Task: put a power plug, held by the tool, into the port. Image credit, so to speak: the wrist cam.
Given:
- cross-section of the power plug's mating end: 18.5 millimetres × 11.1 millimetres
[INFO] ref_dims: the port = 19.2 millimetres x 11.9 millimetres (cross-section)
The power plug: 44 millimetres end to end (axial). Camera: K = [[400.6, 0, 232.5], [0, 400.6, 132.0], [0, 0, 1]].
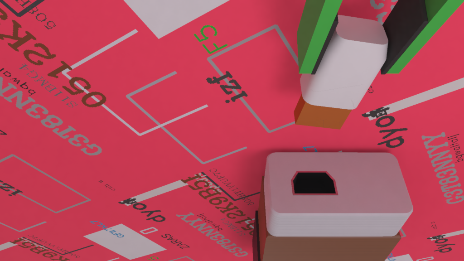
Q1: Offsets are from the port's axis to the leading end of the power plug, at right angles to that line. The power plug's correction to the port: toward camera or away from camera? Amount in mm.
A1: Toward camera, 3.4 mm.

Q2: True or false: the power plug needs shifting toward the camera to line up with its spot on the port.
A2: True

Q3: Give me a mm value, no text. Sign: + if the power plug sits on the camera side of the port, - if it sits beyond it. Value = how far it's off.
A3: -3.4

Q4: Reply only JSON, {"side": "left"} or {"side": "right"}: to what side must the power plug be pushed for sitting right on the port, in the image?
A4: {"side": "right"}

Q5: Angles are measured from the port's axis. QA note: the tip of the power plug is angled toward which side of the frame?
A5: Left

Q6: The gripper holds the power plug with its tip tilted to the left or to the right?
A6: The tip is tilted to the left.

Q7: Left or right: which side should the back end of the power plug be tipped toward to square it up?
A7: Left
